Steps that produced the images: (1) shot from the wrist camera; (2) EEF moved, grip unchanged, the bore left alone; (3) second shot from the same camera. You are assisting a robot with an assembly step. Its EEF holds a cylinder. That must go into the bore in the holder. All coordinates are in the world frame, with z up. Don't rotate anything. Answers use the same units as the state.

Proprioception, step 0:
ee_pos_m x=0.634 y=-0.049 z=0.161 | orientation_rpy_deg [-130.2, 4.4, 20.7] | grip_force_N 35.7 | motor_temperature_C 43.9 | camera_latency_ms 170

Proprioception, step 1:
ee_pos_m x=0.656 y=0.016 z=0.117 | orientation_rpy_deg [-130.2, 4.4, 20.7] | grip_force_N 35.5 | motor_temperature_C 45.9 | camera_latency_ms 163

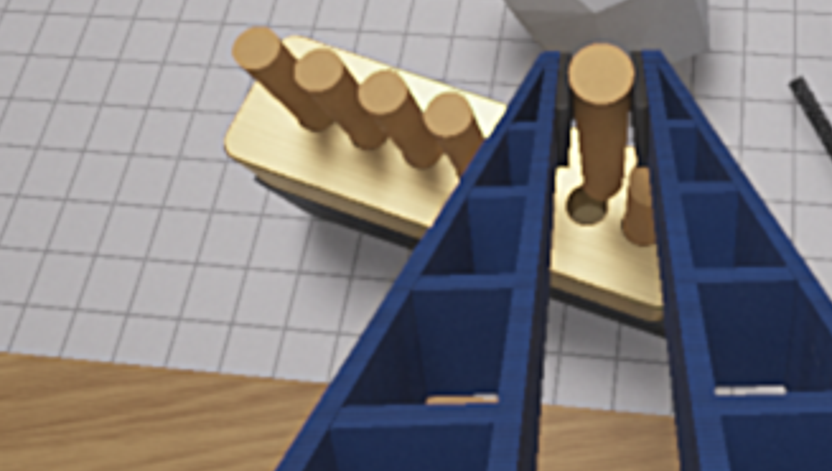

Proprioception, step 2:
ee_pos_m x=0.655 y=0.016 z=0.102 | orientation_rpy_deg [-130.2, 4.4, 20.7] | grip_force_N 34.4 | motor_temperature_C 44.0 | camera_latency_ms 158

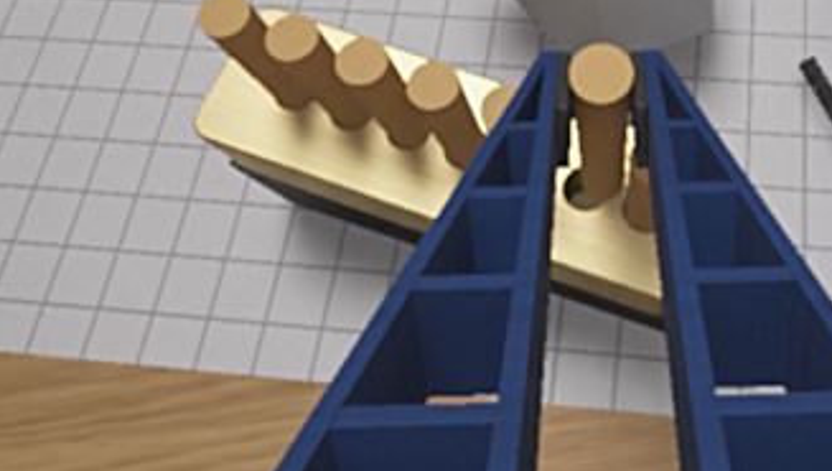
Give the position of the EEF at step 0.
x=0.634 y=-0.049 z=0.161
